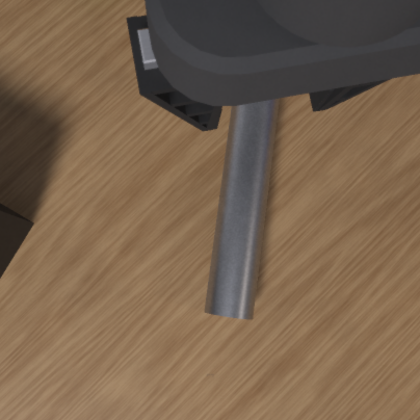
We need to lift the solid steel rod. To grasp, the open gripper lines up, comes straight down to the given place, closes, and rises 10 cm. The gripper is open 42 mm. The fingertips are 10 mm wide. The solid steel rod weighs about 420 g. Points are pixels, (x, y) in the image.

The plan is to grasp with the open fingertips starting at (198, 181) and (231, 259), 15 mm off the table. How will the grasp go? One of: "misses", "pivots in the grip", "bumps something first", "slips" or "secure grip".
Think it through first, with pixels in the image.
Way in: a finger hits the solid steel rod at (237, 260).
Answer: bumps something first
